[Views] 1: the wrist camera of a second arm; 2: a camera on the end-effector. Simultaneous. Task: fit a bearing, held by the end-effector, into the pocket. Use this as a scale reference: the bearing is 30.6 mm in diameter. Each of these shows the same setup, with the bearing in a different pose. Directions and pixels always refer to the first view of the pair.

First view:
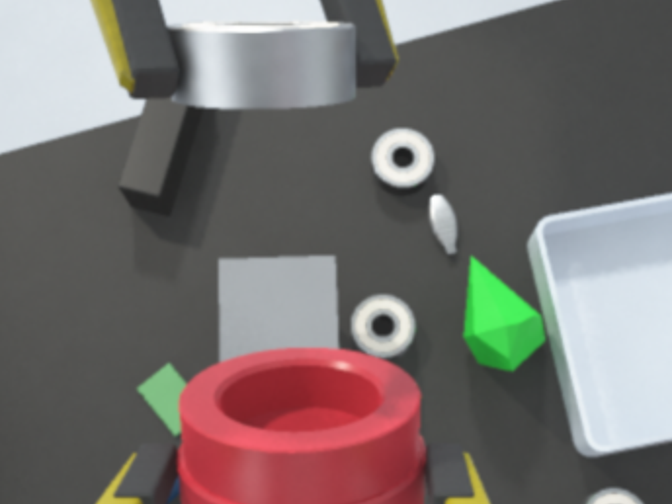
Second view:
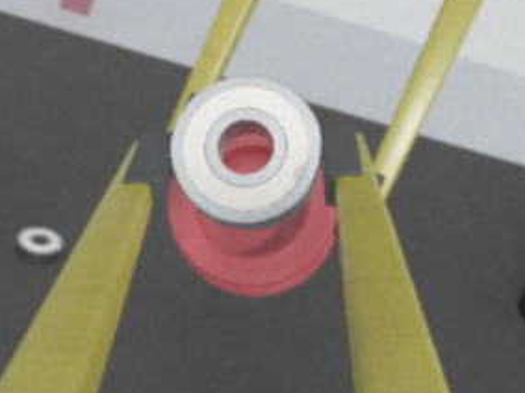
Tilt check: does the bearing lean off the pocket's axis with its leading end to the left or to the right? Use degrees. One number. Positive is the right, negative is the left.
0
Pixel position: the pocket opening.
x=300, y=392

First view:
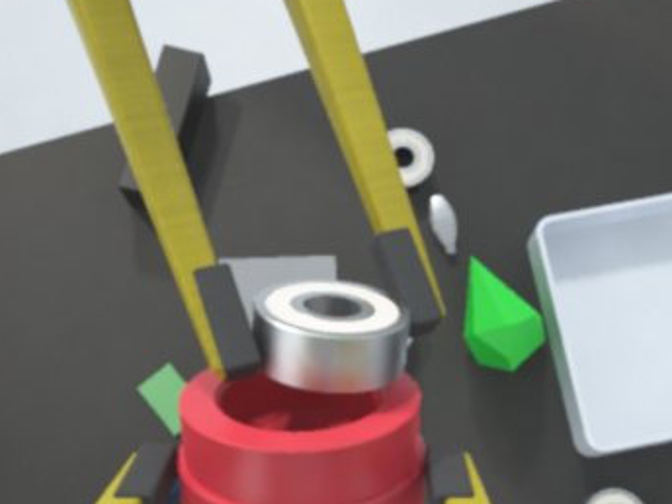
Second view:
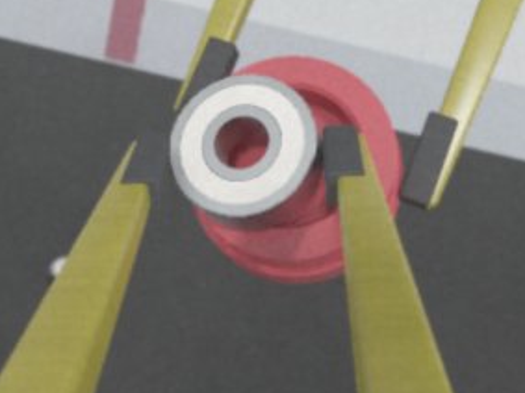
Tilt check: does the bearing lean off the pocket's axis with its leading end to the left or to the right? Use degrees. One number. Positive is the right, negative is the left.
-6
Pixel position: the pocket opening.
x=300, y=392

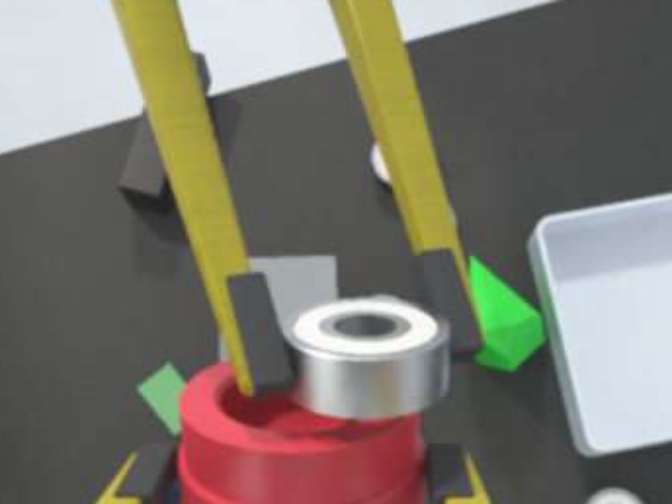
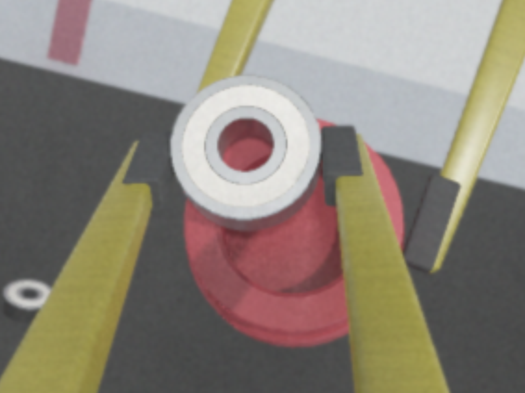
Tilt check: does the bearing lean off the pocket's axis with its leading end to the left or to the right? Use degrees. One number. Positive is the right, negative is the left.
0
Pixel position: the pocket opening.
x=300, y=392
